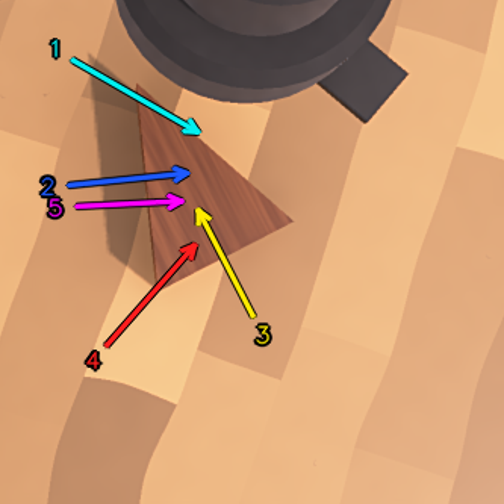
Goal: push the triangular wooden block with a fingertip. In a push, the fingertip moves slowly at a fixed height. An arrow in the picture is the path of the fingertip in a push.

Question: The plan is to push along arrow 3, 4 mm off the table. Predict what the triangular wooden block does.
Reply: It slides along with almost no turn.
